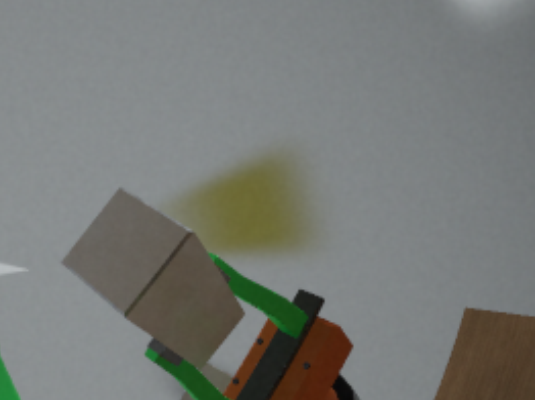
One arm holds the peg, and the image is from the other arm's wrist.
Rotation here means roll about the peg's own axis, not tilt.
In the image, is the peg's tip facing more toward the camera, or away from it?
Toward
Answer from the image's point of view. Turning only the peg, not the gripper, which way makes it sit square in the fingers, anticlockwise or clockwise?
Anticlockwise
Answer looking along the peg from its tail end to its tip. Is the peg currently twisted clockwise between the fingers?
No
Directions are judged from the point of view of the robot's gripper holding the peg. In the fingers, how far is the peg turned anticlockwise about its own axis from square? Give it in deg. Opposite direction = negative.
8
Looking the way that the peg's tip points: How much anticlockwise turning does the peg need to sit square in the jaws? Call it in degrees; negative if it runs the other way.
-8
